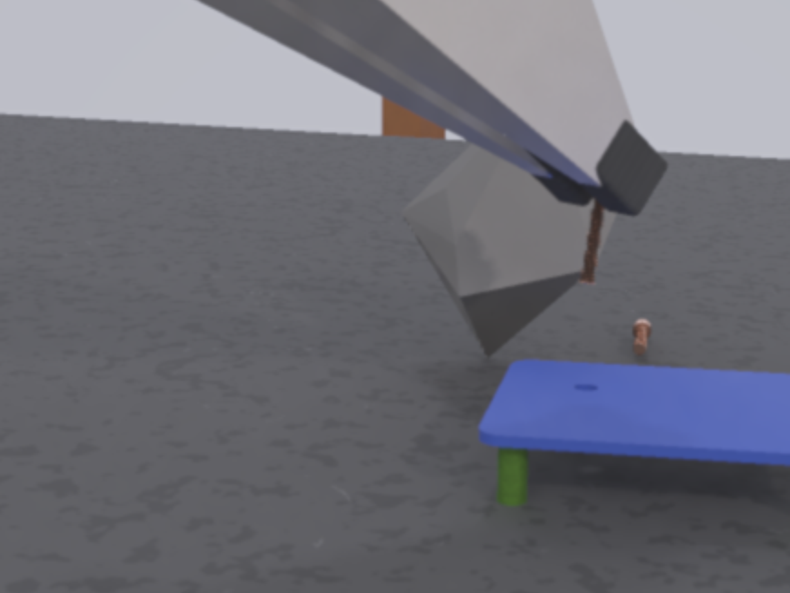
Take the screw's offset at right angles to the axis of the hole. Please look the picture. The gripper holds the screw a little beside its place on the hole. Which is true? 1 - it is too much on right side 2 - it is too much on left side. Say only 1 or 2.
2
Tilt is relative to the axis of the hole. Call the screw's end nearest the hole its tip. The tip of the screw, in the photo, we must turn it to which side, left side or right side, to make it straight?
right
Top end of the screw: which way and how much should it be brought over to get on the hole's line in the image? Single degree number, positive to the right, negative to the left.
-6.7°
